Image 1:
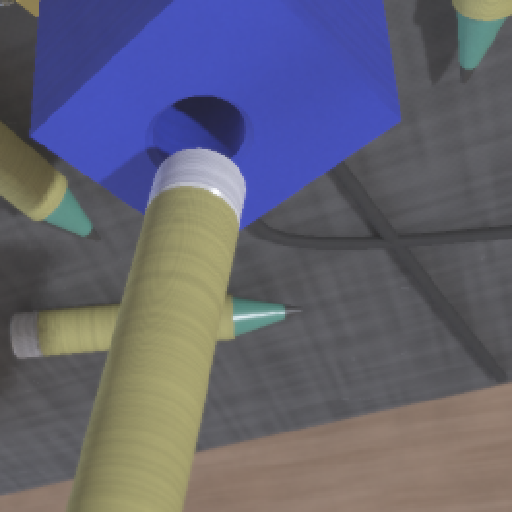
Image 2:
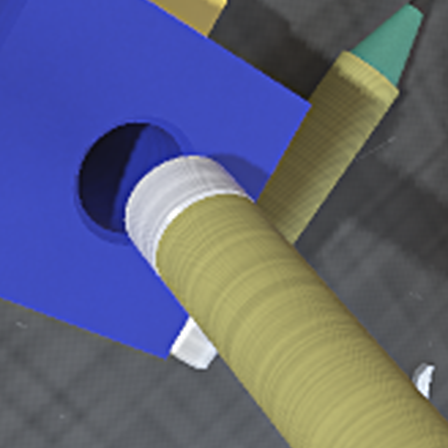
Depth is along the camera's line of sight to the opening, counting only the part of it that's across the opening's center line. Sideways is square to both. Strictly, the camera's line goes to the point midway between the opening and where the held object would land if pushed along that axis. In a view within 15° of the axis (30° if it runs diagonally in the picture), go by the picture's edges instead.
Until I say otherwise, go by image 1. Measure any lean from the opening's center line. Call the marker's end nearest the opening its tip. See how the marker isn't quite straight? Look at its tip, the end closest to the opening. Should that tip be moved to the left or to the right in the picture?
Left

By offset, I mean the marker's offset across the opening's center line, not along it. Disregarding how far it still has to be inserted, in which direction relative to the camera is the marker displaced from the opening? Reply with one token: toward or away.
away

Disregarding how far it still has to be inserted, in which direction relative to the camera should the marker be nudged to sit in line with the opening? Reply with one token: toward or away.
toward

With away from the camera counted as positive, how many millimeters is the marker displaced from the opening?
1.0 mm

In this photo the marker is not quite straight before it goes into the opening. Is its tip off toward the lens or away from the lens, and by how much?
Away from the lens, 6°
